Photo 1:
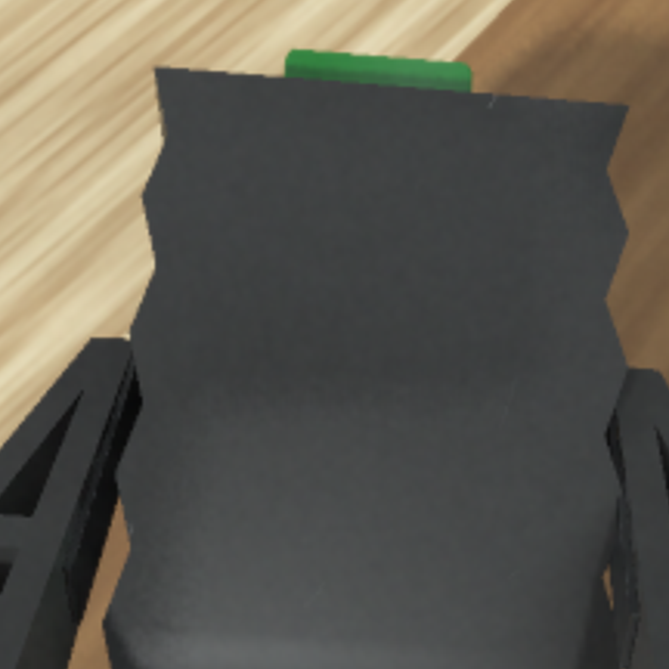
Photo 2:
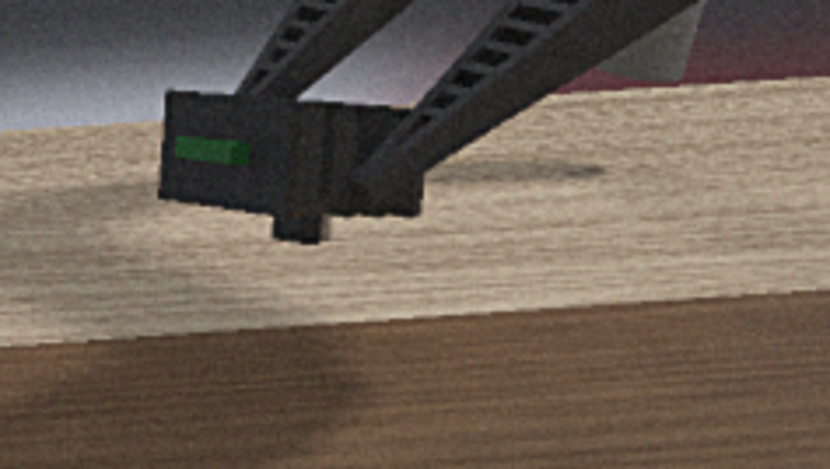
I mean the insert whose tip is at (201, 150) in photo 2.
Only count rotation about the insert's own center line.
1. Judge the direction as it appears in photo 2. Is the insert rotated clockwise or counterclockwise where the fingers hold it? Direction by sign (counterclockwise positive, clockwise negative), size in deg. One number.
9.5

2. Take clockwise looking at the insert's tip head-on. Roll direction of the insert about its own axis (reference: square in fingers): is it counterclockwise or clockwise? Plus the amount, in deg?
9.5° counterclockwise

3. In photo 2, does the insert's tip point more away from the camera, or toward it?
Toward
